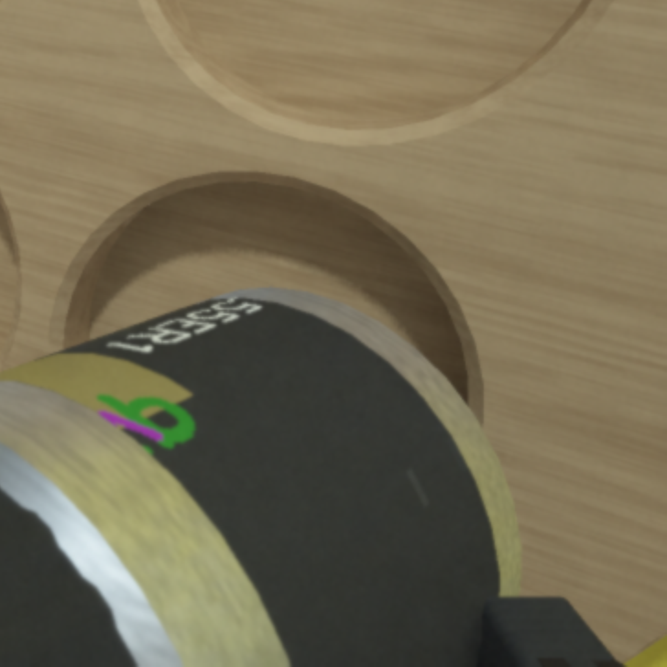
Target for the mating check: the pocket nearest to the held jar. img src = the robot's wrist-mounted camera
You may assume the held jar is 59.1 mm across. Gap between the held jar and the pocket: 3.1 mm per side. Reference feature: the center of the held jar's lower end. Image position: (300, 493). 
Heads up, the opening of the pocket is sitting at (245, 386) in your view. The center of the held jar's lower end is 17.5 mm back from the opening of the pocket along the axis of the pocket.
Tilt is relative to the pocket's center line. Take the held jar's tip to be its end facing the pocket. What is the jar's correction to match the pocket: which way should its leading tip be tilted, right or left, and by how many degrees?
Left, 20 degrees
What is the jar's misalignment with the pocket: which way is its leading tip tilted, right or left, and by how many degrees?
Right, 20 degrees
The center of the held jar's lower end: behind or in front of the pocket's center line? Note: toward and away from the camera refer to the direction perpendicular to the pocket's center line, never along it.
behind
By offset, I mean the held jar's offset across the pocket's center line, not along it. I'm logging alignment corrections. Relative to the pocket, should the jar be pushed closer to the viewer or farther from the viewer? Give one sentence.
It should be pushed closer to the viewer.
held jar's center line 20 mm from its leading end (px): (218, 552)
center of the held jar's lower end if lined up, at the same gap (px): (217, 433)
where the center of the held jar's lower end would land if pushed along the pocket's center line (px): (319, 438)
